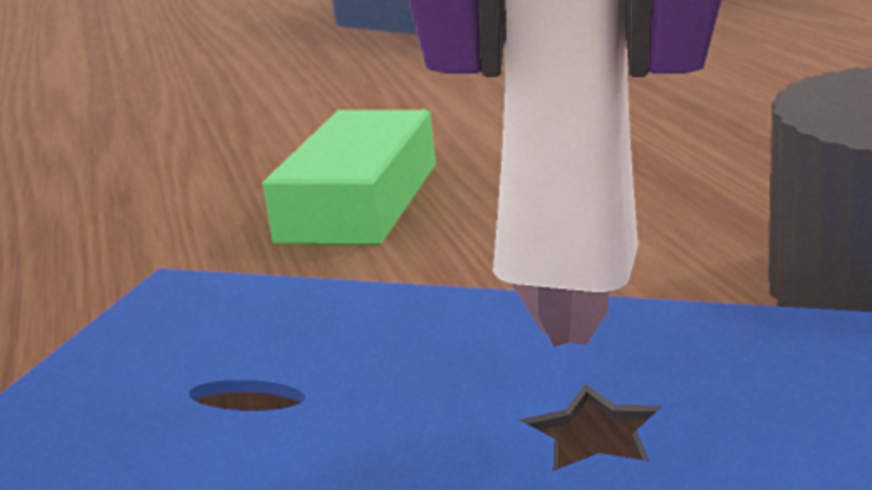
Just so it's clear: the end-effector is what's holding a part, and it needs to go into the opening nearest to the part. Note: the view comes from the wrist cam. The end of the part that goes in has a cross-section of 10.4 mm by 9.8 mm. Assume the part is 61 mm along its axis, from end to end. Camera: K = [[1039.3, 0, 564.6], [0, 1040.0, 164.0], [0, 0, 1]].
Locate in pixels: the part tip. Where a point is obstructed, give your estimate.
(567, 333)

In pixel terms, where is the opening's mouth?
(593, 426)

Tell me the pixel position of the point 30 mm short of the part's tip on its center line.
(567, 32)

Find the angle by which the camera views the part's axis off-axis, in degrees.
56 deg

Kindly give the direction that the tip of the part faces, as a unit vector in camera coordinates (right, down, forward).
[0.00, 0.91, 0.42]

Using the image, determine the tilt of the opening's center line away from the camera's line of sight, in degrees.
55 deg

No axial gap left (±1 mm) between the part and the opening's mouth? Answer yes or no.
no

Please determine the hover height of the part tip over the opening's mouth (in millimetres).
9.5 mm

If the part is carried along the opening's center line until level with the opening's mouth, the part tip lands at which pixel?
(572, 417)

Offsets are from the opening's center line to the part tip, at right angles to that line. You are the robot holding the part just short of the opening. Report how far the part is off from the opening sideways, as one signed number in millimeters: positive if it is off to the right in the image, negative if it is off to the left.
-2.1 mm

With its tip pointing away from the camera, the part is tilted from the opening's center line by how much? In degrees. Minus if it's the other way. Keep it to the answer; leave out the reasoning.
3

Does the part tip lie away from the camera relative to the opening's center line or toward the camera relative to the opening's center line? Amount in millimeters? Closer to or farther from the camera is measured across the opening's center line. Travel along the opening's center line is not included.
away, 1.8 mm

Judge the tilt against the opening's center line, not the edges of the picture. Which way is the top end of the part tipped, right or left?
It's tipped right.

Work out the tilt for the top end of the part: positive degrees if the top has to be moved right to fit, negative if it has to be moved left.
-3°

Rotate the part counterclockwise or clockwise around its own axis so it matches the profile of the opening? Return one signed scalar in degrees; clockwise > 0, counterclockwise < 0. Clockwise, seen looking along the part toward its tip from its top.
2

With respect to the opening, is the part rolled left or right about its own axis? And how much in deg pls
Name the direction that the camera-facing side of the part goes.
right, 2 deg
